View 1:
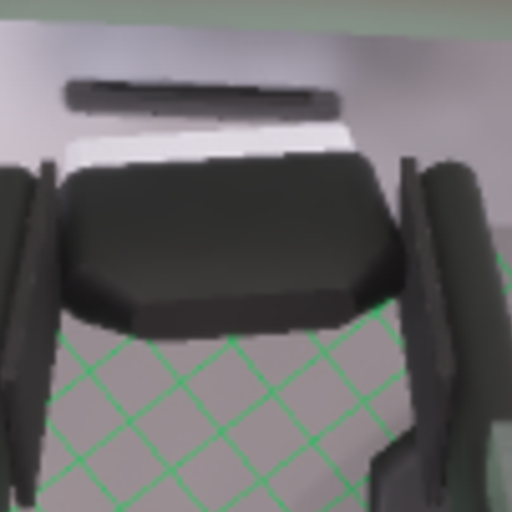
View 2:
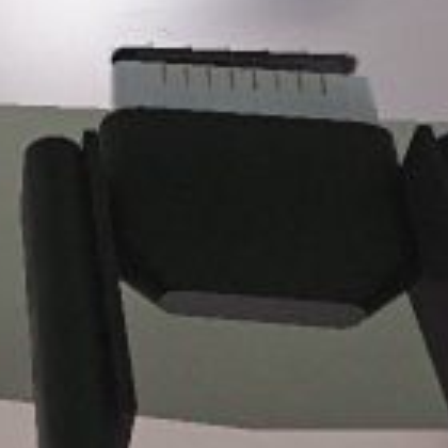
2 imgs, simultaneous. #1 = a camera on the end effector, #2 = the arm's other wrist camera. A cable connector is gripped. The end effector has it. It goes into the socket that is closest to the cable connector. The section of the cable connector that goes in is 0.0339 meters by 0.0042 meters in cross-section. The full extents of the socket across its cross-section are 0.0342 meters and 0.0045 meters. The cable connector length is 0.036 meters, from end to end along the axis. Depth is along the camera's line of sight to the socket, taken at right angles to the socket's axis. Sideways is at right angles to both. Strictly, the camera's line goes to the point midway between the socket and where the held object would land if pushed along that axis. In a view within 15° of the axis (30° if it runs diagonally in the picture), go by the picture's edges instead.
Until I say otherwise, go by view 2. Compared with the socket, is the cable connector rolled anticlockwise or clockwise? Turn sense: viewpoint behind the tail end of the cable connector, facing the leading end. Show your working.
Across its leading end, its midline runs from (111, 69) to (368, 86)
Matched to the socket, that would run from (112, 64) to (366, 91)
So it's rolled about 3° anticlockwise
So: Anticlockwise
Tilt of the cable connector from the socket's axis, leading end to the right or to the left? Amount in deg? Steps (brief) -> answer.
Leading end at (239, 77)
30 mm back along its center line: (256, 262)
If it were straight, that would be at (284, 258)
The difference has a component of 28.2 px to the left
At about 8.97 px/mm, that's 28.2 / 8.97 = 3.1 mm
Its tail end leans asin(3.1 / 30) = 6° that way, so its leading end points to the right
So: 6° right
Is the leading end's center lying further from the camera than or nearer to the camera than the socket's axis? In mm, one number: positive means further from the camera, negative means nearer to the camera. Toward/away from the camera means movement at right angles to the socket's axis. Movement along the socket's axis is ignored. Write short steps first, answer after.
View 2: leading end at (239, 77), socket at (233, 62)
View 1: leading end at (208, 145), socket at (202, 101)
Let g be the gap along the axis, d the offset away from view 2's camera, and s the offset to the right in view 2
s ≈ 0.2 mm
In view 2 it looks 2.2 mm out along the axis: 0.7 g + 0.71 d = 2.2
In view 1 it looks 5.3 mm out along the axis: 0.48 g - 0.82 d + 0.32 s = 5.3
Solving: g = 6.0 mm, d = -2.9 mm
So: -2.9
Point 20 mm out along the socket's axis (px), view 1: (201, 186)
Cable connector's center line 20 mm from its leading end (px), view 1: (226, 231)
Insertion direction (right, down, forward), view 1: [-0.03, -0.50, 0.86]
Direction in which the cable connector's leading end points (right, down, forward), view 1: [-0.13, -0.47, 0.87]
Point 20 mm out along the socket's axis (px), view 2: (260, 170)
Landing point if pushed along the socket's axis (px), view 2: (231, 47)
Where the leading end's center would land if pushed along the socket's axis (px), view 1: (208, 121)
